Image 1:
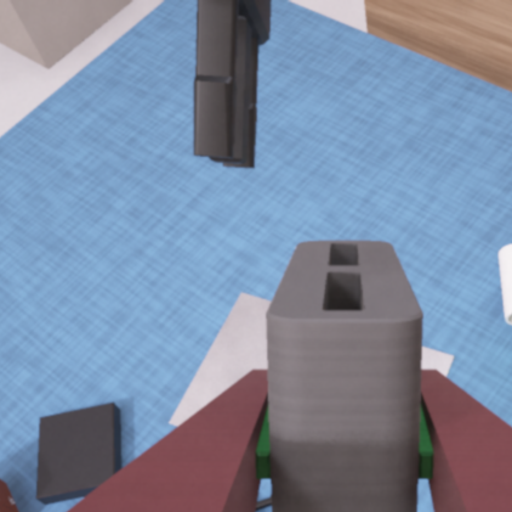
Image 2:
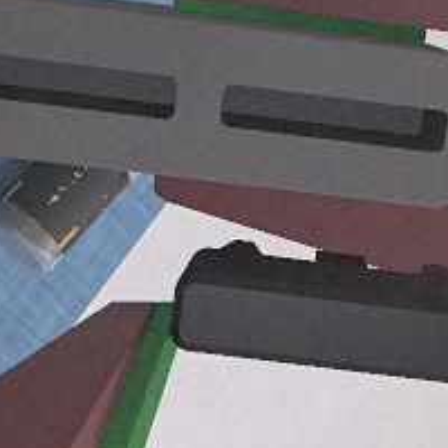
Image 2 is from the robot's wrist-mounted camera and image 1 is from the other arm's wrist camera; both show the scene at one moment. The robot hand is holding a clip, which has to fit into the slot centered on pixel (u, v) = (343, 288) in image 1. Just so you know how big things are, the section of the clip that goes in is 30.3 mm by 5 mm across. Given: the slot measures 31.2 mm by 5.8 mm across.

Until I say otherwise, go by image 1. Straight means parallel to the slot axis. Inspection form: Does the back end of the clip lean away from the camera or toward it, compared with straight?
The back end leans 5° away from the camera.
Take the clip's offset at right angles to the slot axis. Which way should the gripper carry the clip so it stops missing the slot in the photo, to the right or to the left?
It should carry it to the right.
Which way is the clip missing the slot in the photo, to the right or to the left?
It's missing it to the left.
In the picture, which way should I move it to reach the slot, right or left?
right
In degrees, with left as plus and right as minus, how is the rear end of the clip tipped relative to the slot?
-4°
